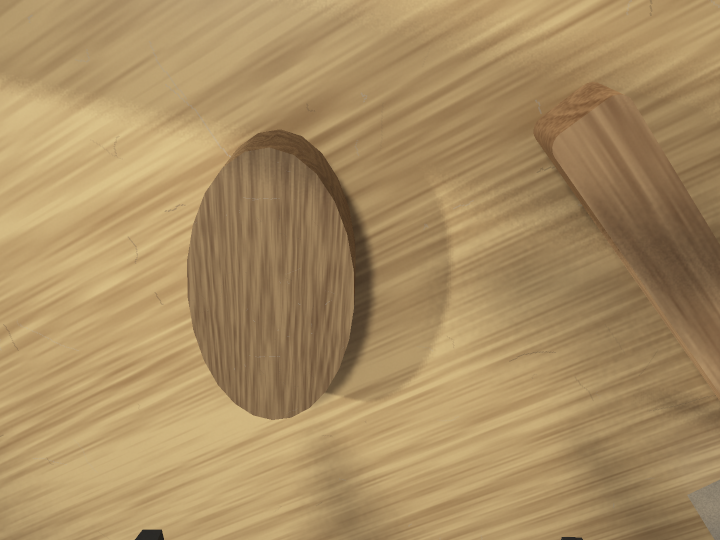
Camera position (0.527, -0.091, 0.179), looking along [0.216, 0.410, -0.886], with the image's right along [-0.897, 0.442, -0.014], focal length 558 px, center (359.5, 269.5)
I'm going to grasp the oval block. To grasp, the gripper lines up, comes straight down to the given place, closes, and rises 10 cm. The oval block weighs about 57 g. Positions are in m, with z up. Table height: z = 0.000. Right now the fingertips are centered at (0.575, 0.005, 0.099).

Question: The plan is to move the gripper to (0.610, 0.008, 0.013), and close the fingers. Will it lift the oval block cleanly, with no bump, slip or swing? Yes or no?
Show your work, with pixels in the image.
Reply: Open fingertips: (168, 362) and (401, 366)
Their height above the table: 0.013 m
Way in: clear.
The fingers overlap it by 0.009 m from their tips.
Width at the pads: 0.042 m
Once gripped, the pads press on it about 20° from head-on.
Weight: about 57 g
Center of mass: (275, 285), 0.033 m horizontally from the middle of where it's gripped
The pads can hold that.
Answer: Yes
